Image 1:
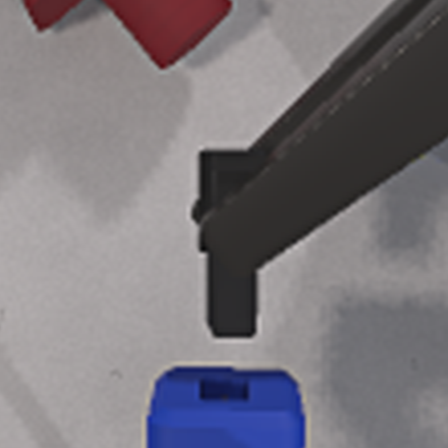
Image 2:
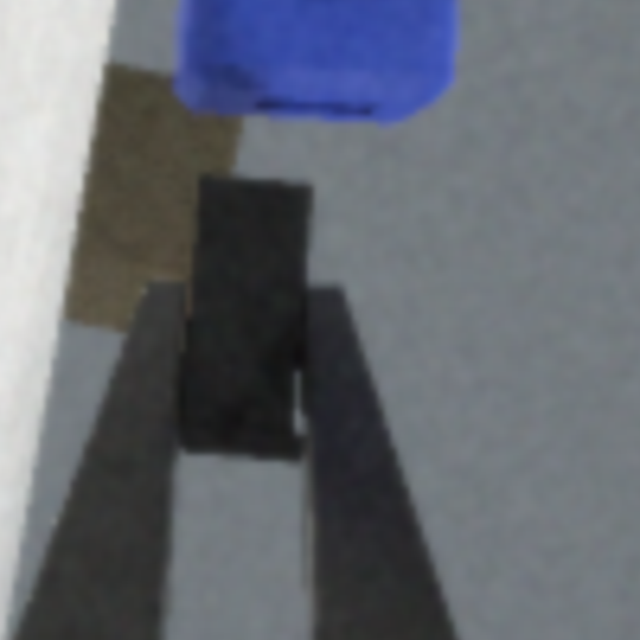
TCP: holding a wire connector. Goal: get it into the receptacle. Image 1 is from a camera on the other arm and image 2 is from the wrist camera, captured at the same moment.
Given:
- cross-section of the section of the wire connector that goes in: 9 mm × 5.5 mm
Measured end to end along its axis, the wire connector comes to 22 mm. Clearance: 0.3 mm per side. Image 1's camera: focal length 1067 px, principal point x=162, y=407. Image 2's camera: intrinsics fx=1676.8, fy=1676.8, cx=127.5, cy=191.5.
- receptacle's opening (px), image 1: x=224, y=389
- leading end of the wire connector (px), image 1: x=230, y=329
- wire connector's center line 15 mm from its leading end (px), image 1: x=232, y=206
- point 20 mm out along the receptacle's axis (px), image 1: x=228, y=223
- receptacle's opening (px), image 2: x=315, y=107
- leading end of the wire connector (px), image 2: x=256, y=181
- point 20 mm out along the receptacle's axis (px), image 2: x=303, y=357
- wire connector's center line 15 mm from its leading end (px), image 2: x=240, y=370
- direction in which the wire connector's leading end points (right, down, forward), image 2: [0.09, -0.99, 0.08]
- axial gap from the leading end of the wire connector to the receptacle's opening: 6 mm
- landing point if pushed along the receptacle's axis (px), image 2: x=260, y=103
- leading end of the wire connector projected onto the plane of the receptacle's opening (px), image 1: x=229, y=378
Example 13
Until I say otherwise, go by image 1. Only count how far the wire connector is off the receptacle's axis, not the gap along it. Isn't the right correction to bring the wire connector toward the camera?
Yes
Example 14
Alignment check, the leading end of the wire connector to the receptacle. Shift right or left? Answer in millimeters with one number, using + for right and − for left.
-1
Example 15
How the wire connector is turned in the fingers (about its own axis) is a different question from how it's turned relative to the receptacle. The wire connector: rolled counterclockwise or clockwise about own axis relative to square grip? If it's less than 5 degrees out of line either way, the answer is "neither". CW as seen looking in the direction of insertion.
neither
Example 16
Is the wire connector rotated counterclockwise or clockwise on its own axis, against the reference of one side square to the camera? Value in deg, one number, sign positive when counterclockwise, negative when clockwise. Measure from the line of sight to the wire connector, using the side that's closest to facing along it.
7
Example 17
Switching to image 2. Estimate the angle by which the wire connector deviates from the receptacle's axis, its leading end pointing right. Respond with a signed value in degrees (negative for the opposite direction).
2
